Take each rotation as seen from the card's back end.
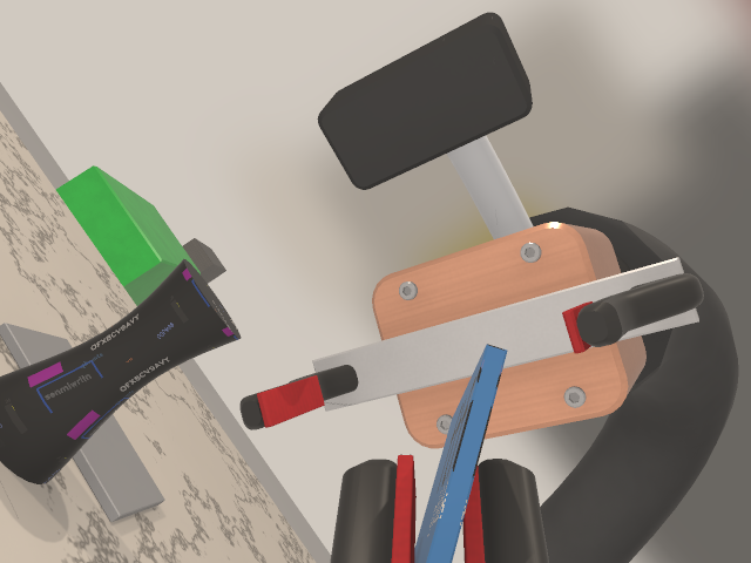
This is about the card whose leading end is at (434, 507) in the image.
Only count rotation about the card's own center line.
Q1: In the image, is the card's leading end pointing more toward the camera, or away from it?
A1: Away
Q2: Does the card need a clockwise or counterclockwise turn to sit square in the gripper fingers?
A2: Counterclockwise
